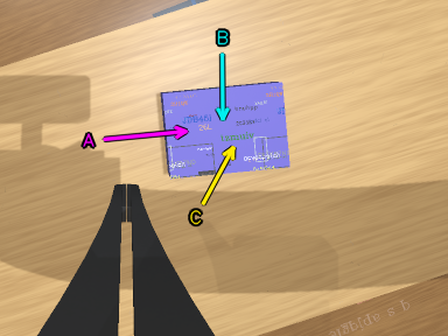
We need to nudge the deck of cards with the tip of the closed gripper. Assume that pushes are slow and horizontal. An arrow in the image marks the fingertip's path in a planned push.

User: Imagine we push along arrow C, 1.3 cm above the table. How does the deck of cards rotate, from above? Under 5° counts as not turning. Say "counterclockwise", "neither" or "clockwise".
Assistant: counterclockwise
